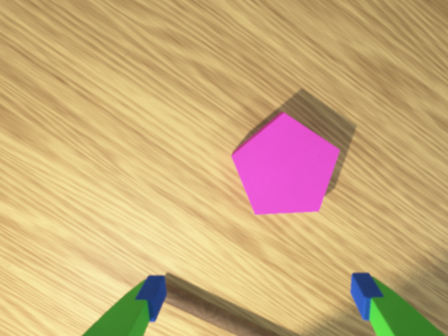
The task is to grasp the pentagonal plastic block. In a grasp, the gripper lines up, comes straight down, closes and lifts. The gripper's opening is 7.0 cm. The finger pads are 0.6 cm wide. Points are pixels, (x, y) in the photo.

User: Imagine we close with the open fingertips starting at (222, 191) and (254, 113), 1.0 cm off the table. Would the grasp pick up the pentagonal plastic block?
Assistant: No.
